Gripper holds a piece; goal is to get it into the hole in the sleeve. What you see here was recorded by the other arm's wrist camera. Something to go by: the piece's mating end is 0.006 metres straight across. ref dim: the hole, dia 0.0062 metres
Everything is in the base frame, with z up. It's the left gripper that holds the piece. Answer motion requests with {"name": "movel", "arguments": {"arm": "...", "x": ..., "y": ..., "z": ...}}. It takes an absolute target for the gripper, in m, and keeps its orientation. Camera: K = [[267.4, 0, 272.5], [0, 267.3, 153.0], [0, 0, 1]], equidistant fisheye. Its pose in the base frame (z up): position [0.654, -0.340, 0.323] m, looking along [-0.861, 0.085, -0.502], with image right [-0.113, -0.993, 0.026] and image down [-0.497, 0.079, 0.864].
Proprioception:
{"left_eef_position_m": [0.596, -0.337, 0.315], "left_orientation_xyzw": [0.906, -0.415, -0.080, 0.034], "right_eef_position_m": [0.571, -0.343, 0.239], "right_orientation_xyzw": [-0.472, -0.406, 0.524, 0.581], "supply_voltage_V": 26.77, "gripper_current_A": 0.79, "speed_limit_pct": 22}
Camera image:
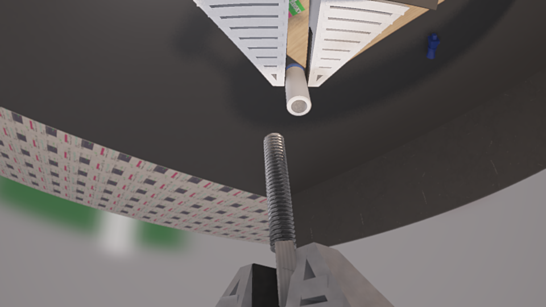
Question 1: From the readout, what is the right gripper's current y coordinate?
-0.343 m

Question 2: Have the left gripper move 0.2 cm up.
{"name": "movel", "arguments": {"arm": "left", "x": 0.596, "y": -0.337, "z": 0.317}}

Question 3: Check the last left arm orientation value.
[0.906, -0.415, -0.080, 0.034]

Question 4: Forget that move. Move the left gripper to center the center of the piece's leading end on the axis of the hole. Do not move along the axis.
{"name": "movel", "arguments": {"arm": "left", "x": 0.590, "y": -0.346, "z": 0.317}}
